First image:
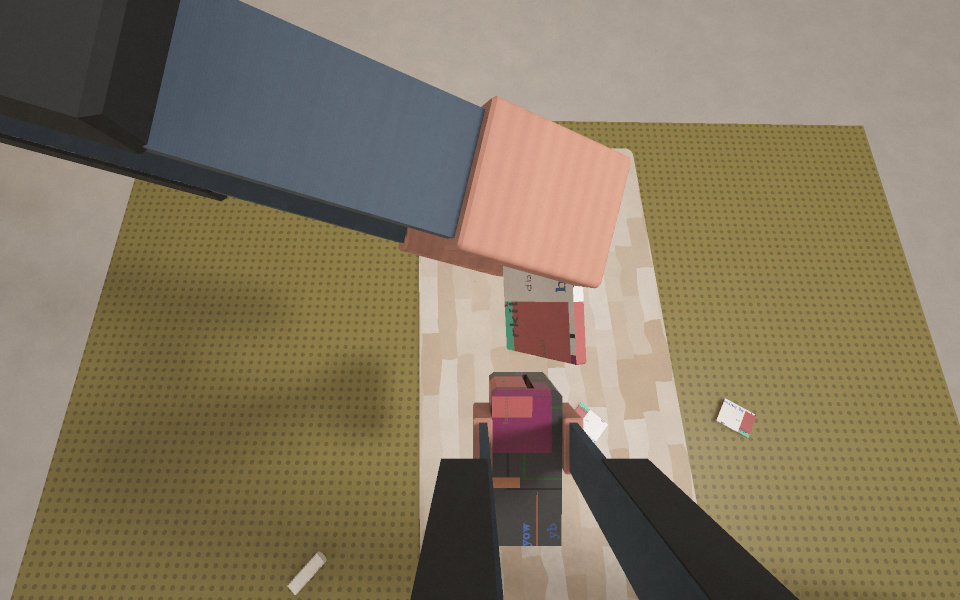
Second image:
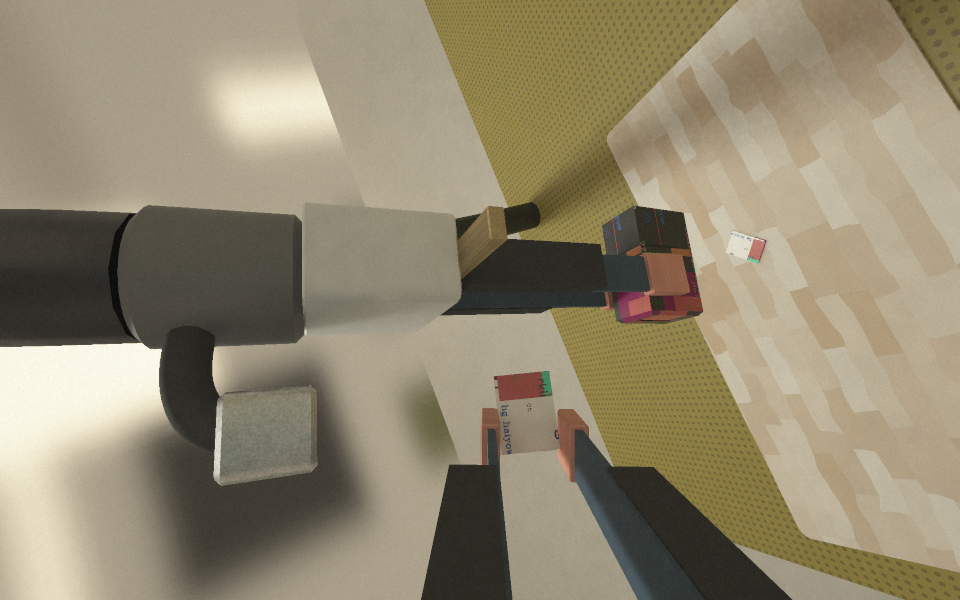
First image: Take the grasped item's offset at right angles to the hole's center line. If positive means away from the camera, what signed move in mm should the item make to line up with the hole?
+89.1 mm

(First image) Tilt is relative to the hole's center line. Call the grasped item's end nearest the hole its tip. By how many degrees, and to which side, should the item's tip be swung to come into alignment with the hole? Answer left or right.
3 degrees, left

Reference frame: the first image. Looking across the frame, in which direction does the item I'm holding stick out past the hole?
To the right.

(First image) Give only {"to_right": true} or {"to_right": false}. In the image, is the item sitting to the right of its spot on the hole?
{"to_right": true}

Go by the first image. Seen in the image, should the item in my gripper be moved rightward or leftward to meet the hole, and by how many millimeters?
Leftward, 3.7 mm
